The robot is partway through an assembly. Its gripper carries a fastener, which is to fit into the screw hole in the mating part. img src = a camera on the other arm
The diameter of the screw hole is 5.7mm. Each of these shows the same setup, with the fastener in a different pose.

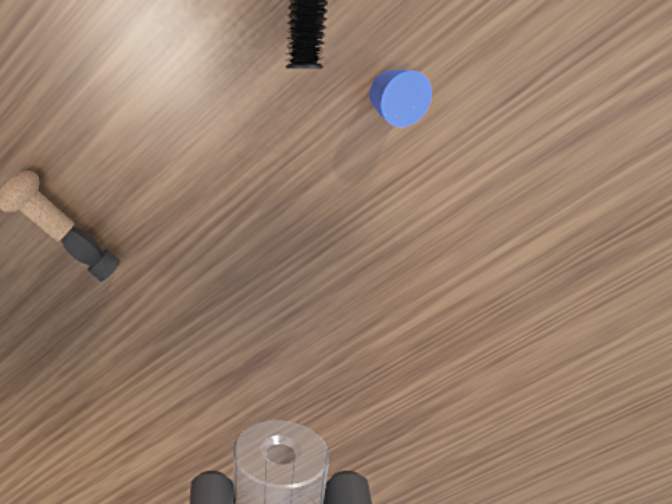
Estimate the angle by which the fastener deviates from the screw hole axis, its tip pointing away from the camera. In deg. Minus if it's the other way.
0

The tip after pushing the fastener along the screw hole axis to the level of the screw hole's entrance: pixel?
(280, 449)

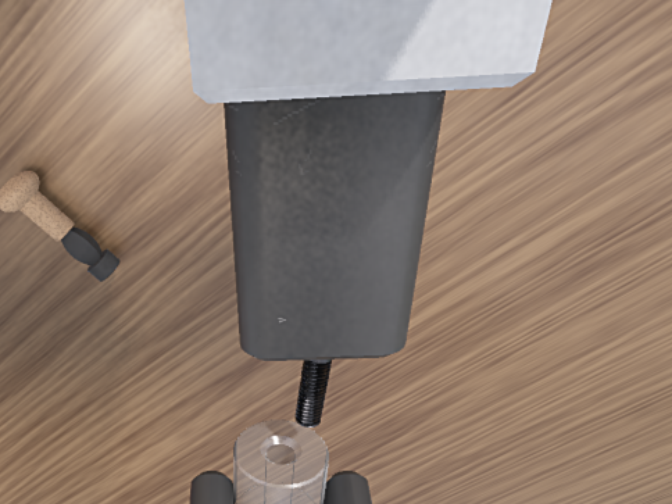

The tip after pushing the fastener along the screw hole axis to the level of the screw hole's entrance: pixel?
(304, 448)

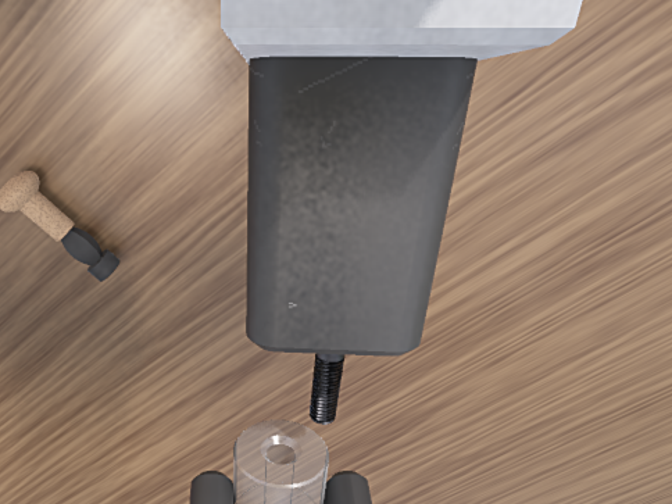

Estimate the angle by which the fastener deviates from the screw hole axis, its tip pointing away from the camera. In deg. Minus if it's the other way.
+4

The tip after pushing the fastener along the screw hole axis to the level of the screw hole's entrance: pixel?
(318, 450)

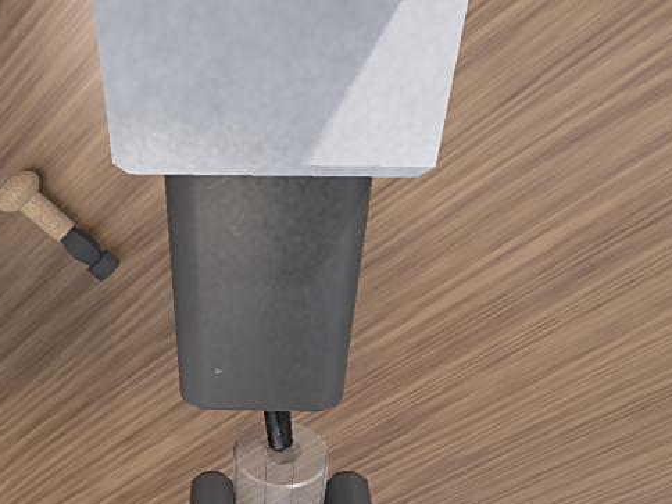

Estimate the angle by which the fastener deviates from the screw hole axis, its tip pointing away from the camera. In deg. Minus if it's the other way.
+10

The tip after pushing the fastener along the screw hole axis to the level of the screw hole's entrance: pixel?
(280, 445)

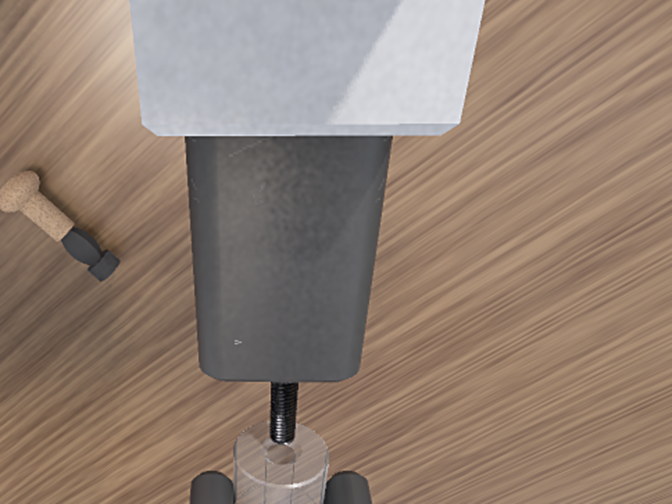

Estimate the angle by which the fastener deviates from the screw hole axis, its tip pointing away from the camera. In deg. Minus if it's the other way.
+1

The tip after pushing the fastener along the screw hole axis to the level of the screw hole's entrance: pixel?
(281, 448)

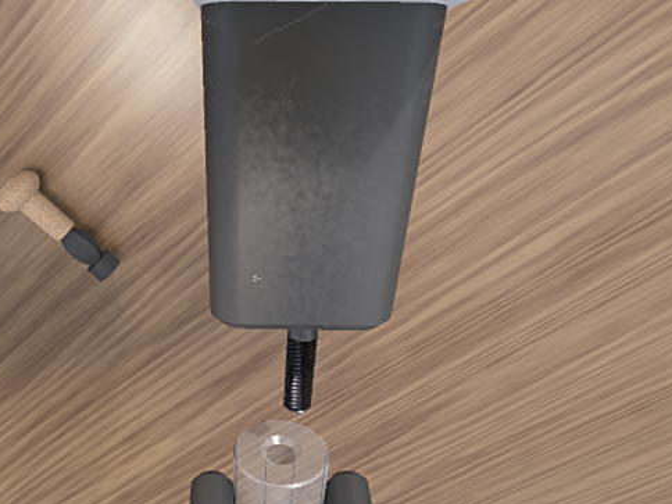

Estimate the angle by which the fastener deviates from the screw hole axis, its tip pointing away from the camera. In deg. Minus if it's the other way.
0

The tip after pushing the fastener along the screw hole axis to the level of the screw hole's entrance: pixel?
(292, 460)

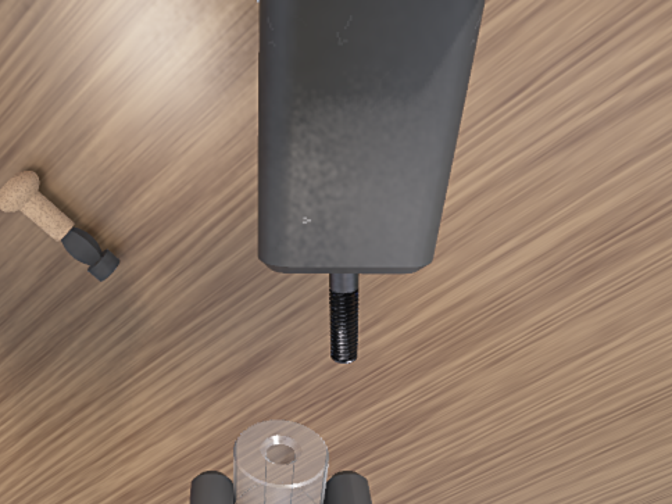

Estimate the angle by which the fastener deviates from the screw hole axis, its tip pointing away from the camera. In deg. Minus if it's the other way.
+4

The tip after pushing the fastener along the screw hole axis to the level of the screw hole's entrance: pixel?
(333, 436)

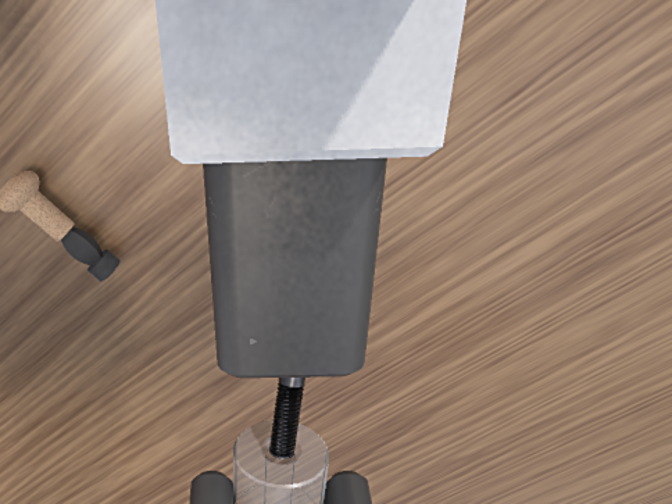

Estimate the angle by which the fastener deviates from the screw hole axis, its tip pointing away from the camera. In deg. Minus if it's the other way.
-17

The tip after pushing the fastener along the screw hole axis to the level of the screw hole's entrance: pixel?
(281, 456)
